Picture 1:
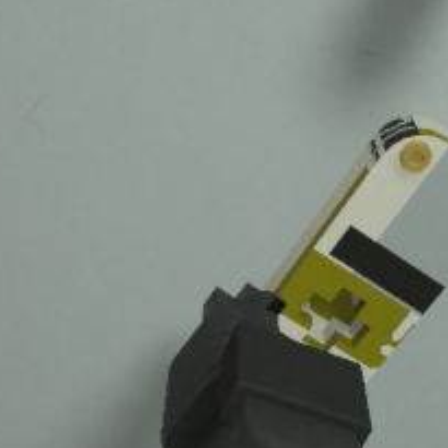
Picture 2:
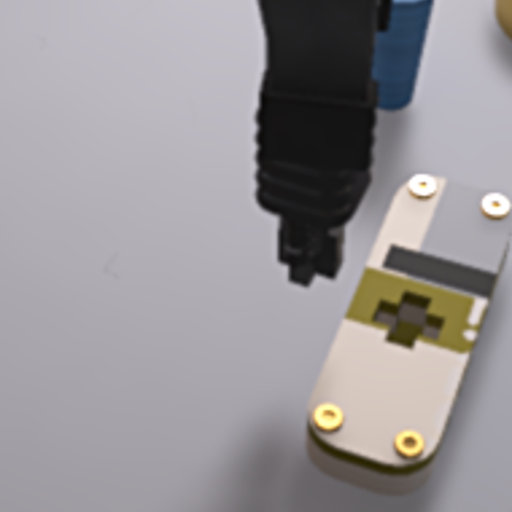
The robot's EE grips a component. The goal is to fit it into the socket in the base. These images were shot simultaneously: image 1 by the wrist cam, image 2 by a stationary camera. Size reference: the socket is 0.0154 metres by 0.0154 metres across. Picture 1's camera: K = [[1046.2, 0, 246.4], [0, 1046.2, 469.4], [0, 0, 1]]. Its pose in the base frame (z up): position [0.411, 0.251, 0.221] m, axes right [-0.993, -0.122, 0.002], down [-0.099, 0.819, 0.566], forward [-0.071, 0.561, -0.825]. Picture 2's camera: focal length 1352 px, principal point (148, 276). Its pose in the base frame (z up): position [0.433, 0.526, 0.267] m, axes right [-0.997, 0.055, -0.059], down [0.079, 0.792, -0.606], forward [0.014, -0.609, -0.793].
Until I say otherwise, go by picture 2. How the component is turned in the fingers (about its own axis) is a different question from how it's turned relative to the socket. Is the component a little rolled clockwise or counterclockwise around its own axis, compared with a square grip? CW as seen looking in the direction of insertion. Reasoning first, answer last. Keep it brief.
Across its tip, its midline runs from (283, 255) to (337, 273)
Square in the fingers, that would run from (281, 261) to (339, 268)
So it's rolled about 14° clockwise
So: clockwise
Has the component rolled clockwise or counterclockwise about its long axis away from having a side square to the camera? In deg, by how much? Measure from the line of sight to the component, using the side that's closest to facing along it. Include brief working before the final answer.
Across its tip, its midline runs from (283, 255) to (337, 273)
Square to the camera, that would run from (280, 263) to (339, 265)
So it's rolled about 20° clockwise
So: 20° clockwise
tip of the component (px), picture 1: (237, 312)
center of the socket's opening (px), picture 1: (334, 321)
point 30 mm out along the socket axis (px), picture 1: (344, 390)
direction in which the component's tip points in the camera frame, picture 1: [0.00, -0.54, 0.84]
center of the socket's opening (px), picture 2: (408, 319)
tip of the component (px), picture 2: (310, 264)
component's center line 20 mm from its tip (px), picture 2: (312, 204)
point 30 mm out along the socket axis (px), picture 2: (421, 236)
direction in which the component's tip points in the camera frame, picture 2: [0.06, 0.63, 0.77]
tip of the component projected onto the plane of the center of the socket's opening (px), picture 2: (307, 303)
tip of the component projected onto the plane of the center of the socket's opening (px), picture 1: (237, 282)
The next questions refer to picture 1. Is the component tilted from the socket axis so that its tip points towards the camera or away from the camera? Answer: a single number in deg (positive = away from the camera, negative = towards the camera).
+2
